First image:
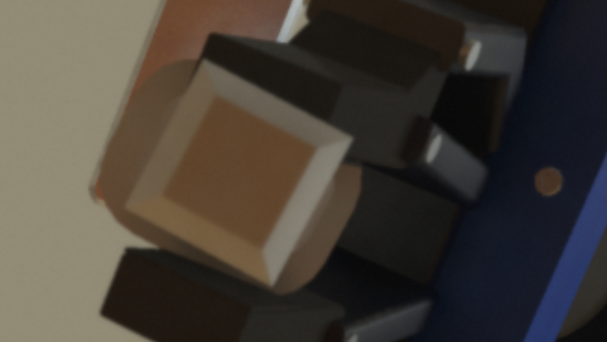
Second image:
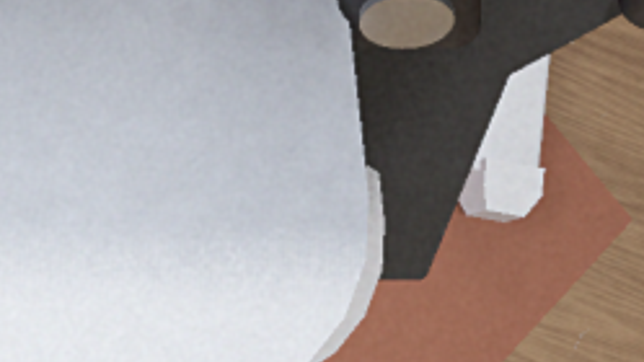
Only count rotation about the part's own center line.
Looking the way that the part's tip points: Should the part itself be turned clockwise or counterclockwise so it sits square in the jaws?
Clockwise
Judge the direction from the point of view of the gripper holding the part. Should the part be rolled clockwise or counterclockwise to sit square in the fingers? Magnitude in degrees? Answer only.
7° clockwise
